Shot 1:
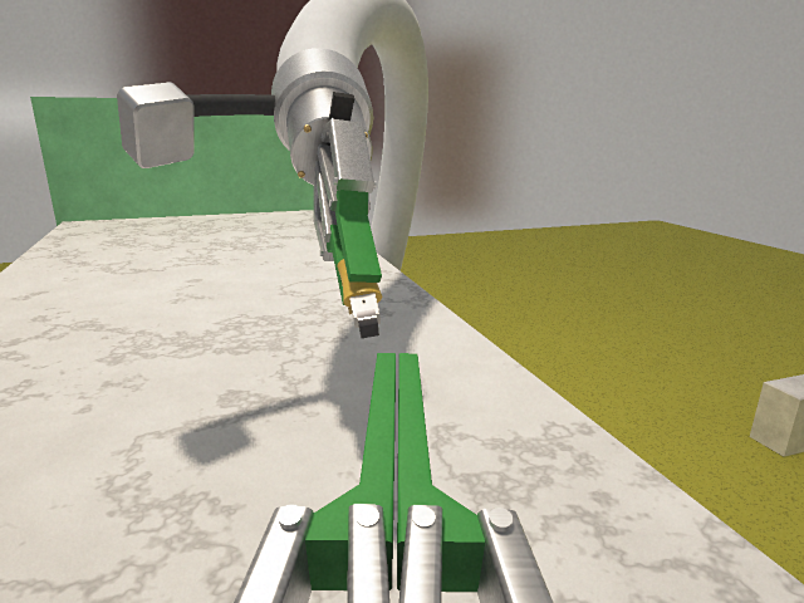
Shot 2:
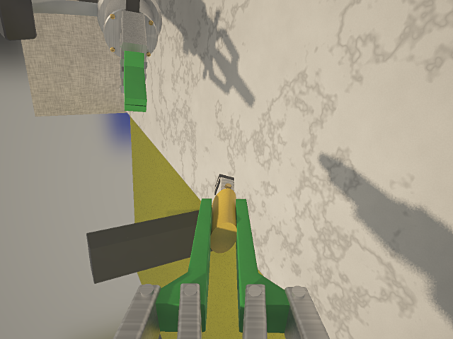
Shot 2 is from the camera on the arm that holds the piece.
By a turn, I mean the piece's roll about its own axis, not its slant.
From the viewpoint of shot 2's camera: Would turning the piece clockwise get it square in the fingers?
No
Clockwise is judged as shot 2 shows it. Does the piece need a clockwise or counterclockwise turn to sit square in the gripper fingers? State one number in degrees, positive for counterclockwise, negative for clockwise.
17
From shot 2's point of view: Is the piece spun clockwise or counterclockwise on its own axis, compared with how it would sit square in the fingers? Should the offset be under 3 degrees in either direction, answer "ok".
Clockwise
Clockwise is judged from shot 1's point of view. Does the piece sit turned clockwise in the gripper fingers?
No
